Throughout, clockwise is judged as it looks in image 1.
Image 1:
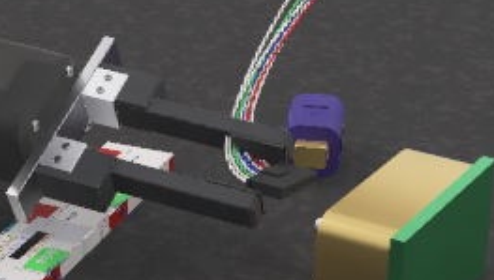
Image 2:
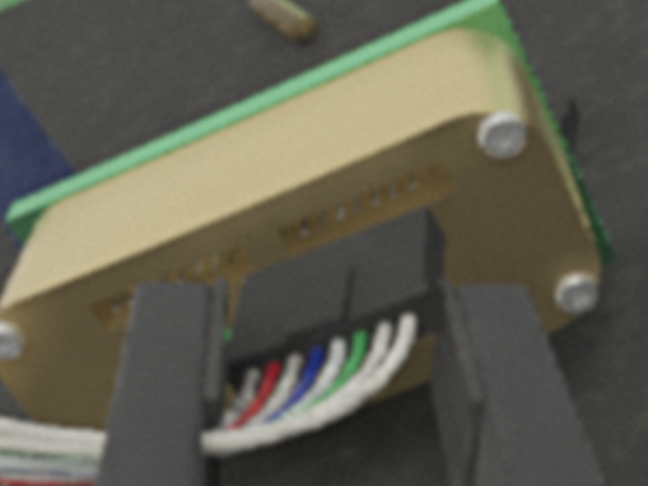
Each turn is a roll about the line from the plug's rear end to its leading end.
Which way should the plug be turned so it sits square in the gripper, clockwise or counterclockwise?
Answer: Counterclockwise
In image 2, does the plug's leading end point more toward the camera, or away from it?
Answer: Away
